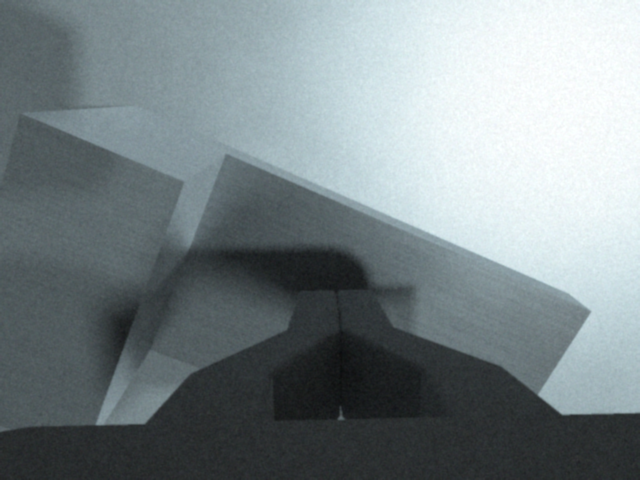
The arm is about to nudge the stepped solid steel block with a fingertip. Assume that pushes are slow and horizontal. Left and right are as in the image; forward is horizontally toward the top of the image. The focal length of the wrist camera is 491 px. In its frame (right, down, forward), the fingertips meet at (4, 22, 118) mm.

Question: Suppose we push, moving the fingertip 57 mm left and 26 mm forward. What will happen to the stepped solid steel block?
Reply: It slides along with almost no turn.

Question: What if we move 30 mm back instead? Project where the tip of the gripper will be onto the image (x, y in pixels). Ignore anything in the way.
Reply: (335, 437)

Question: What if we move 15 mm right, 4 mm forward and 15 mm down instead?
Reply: (389, 291)

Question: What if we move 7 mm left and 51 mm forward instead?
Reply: (304, 111)
